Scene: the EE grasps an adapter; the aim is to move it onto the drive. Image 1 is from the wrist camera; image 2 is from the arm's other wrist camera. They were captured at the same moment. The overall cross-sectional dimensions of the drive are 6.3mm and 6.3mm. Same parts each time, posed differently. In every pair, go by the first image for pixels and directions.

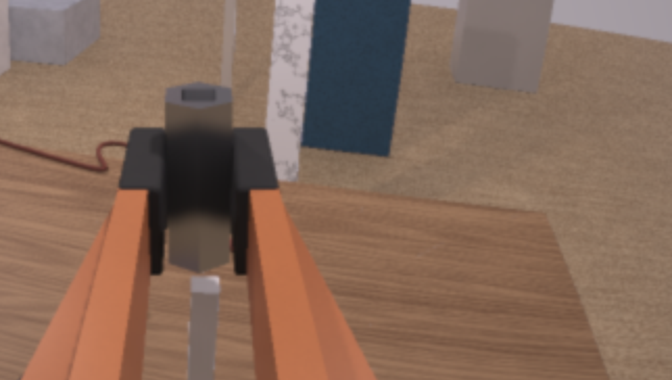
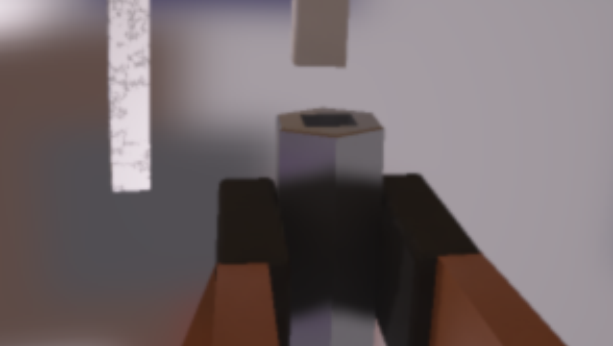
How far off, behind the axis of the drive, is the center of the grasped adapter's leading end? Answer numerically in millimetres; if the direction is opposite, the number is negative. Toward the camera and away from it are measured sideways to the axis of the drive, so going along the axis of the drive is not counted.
1
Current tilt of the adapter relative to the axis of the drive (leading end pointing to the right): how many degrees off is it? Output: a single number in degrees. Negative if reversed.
2
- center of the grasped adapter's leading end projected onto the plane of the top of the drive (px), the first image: (197, 282)

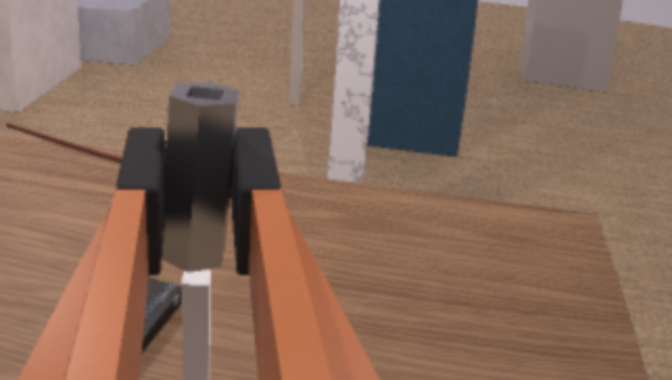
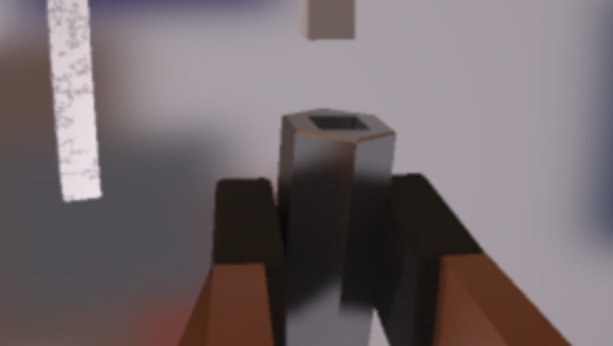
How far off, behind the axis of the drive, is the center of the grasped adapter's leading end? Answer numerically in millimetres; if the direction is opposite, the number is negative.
-6
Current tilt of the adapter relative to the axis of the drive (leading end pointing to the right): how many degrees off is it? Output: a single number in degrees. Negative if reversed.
-4
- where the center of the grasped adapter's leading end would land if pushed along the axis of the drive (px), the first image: (193, 293)

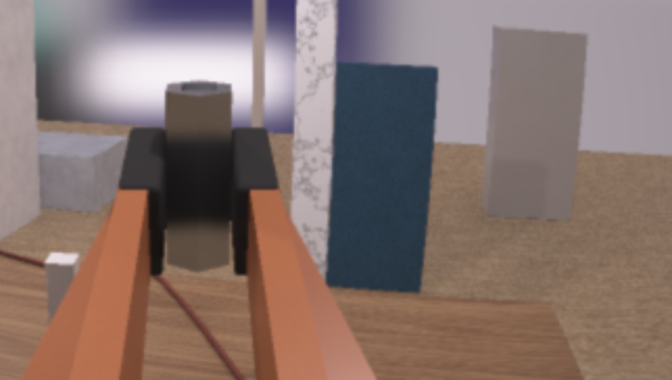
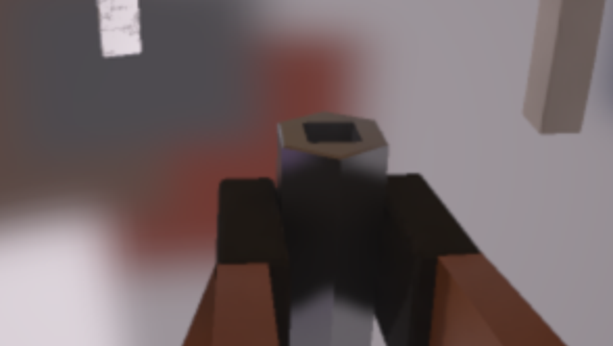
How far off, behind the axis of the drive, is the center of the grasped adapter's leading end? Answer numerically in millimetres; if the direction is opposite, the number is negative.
-3
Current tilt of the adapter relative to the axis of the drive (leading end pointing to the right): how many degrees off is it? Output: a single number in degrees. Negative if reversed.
1
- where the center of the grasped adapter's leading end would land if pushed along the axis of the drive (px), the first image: (198, 260)

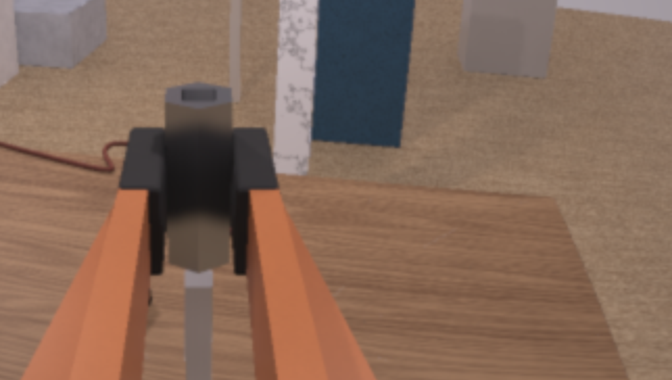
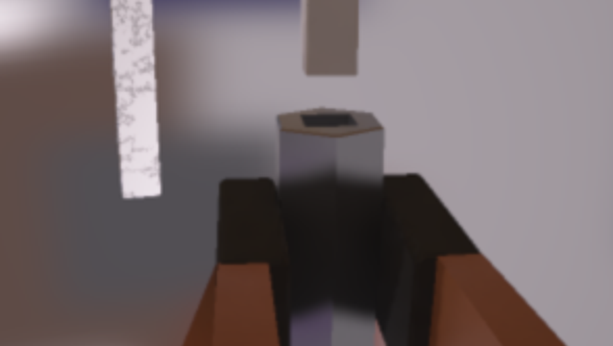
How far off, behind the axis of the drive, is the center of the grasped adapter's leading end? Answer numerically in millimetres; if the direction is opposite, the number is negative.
0
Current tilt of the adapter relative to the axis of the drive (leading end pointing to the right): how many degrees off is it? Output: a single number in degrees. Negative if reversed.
0
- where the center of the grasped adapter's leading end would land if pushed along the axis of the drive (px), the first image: (198, 278)

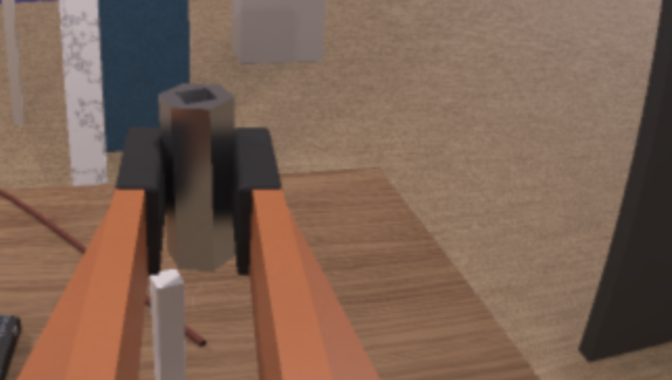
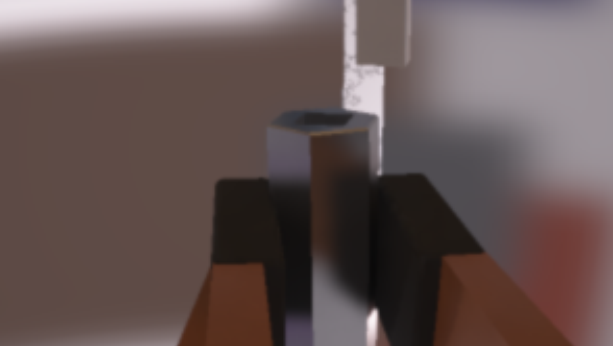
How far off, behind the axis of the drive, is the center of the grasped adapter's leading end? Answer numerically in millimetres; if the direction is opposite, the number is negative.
-1
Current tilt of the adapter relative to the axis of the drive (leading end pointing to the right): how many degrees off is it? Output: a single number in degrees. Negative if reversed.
1
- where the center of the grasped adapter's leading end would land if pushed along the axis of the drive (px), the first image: (201, 281)

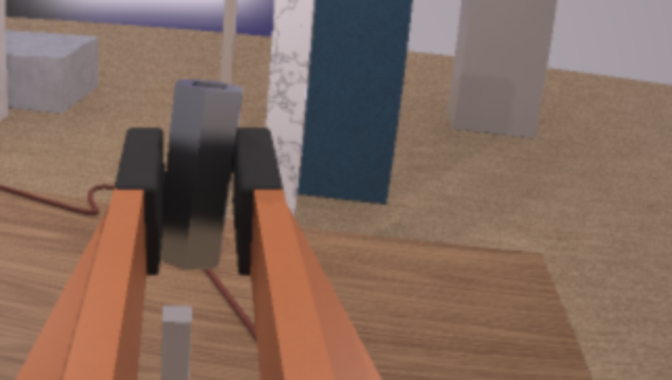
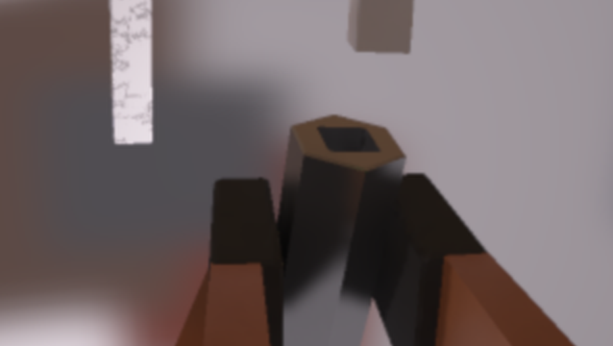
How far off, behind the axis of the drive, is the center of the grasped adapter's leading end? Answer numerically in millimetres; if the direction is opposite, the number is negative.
3
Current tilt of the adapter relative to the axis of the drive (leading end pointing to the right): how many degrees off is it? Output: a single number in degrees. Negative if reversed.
-4
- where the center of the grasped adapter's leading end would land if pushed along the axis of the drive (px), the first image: (187, 306)
